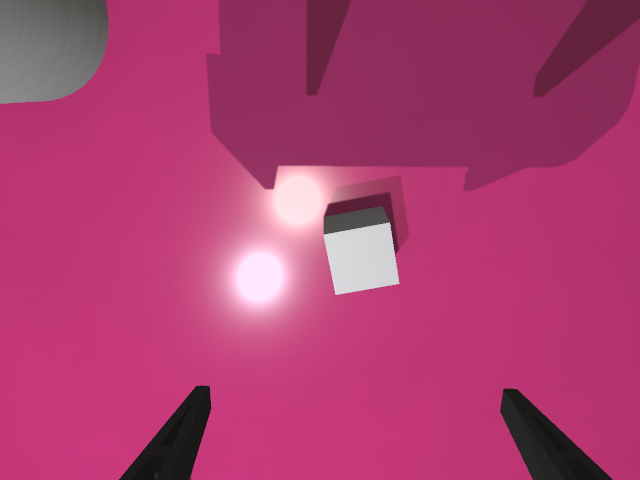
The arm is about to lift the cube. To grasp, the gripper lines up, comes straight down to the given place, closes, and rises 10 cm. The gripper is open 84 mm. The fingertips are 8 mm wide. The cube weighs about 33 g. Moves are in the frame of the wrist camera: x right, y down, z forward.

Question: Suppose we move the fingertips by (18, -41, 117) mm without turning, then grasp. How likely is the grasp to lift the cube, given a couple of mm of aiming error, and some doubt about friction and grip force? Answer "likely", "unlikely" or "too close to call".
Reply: likely

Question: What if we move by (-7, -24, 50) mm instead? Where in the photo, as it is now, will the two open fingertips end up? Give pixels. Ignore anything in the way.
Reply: (222, 294) and (435, 296)

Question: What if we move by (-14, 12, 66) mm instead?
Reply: (213, 374) and (410, 375)

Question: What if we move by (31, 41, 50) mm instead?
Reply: (317, 459) and (530, 462)
